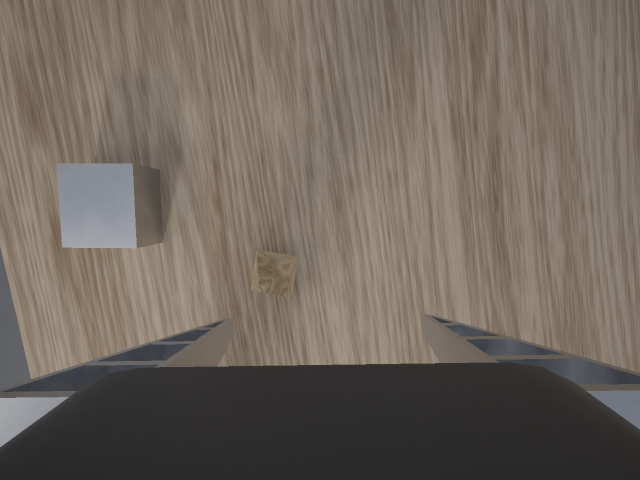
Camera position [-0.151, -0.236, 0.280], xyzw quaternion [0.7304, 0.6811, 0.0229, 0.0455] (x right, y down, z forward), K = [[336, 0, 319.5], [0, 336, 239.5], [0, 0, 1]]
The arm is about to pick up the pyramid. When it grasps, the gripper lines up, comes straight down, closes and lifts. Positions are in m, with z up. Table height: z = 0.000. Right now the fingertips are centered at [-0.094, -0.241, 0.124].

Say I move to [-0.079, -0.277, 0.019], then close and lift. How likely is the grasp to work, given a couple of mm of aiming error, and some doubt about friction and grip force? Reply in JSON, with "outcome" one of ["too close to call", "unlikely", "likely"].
{"outcome": "unlikely"}

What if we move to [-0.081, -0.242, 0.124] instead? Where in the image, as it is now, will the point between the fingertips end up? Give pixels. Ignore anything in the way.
[327, 350]

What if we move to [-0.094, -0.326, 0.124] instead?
[153, 335]
